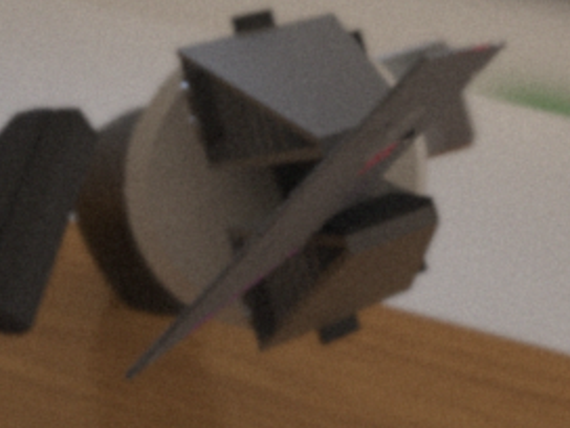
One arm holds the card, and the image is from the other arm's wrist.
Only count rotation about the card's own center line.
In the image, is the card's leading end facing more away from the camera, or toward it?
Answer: toward
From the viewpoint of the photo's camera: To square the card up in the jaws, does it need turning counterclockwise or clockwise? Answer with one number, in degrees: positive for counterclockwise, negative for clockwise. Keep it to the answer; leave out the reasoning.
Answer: -30
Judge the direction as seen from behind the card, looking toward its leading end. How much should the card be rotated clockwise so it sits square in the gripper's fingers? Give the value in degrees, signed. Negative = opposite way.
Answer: -30
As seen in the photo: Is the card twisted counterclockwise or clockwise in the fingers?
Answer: counterclockwise
